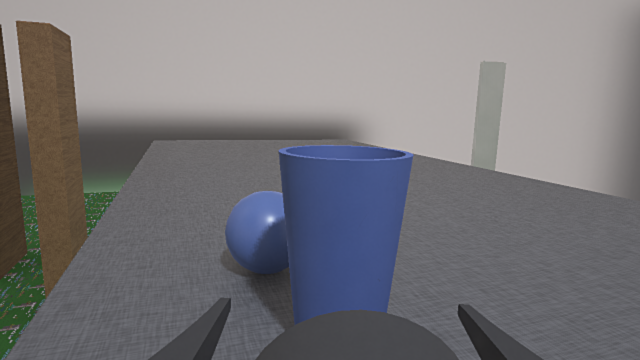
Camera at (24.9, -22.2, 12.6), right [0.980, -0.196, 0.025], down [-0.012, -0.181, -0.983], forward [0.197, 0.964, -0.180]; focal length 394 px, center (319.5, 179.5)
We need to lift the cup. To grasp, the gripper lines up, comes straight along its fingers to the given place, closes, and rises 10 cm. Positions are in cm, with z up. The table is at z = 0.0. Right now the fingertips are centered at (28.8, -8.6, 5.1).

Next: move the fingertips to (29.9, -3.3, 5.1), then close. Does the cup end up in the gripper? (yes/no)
yes

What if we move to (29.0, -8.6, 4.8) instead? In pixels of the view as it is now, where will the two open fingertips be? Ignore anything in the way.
(236, 308) and (461, 314)

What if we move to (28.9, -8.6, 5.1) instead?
(231, 302) and (458, 309)

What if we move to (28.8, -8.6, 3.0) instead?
(231, 351) and (453, 358)

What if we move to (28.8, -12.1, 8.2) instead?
(227, 261) and (534, 270)

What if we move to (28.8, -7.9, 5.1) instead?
(231, 294) and (449, 300)

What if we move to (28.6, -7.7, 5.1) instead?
(225, 293) and (441, 299)
